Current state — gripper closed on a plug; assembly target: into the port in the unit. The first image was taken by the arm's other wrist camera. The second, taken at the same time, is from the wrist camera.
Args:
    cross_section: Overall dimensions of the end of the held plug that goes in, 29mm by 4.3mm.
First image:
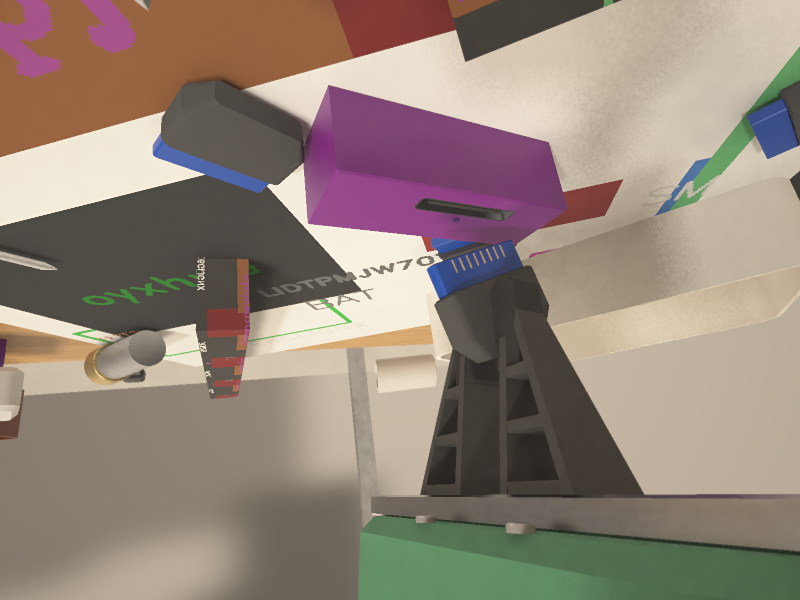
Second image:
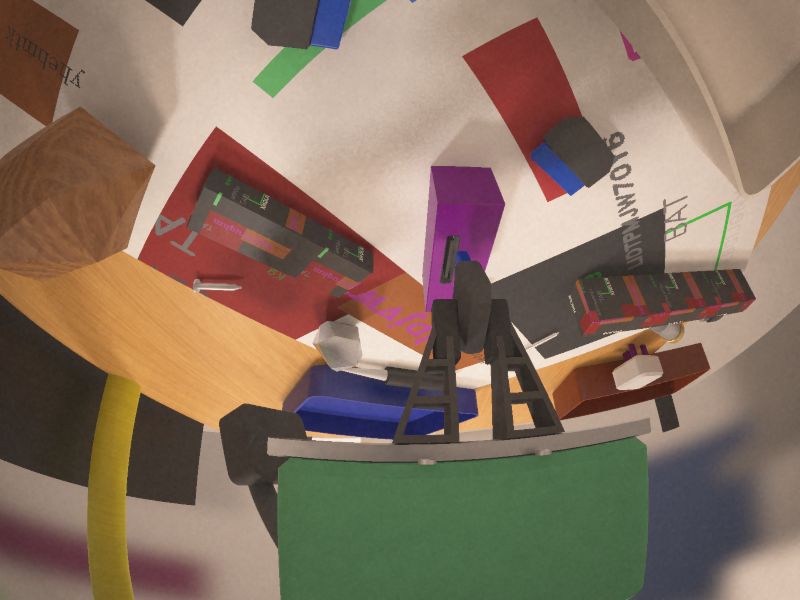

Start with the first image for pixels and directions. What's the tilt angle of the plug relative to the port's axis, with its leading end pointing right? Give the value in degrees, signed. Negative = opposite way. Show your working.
Leading end at (470,253)
10 mm back along its center line: (486,287)
If it were straight, that would be at (477,288)
The difference has a component of 8.2 px right
At about 3.89 px/mm, that's 8.2 / 3.89 = 2.1 mm
Its tail end leans asin(2.1 / 10) = 12° that way, so its leading end points left
=> -12
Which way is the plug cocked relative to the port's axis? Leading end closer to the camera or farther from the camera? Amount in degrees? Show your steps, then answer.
If it were straight, the plug would be seen about 67° from end-on
It's seen about 83° from end-on
Its tail end leans 83 - 67 = 16° farther from the camera, so its leading end points closer to the camera
=> closer, 16°
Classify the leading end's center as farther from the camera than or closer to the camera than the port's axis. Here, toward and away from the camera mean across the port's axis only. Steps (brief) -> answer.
The first image: leading end at (470,253), port at (466,210)
The second image: leading end at (458,283), port at (449,261)
Let g be the gap along the axis, d the offset away from the first image's camera, and s the offset to the right in the first image
s ≈ -1.1 mm
In the first image it looks 11.3 mm out along the axis: 0.88 g + 0.47 d = 11.3
In the second image it looks 2.3 mm across the axis (right is positive): 0.89 d - 0.45 s = 2.3
Solving: g = 11.8 mm, d = 2.0 mm
=> farther
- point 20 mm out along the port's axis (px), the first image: (480,278)
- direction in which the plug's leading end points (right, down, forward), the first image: [-0.39, -0.92, 0.09]
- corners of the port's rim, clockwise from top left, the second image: (447,236), (459,236), (450,283), (440,283)
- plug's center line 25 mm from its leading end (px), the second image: (476,326)
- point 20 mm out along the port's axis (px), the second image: (455,302)
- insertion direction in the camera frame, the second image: [-0.03, -0.84, 0.55]
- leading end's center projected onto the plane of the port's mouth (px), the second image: (454,260)
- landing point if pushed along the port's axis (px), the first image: (463,214)
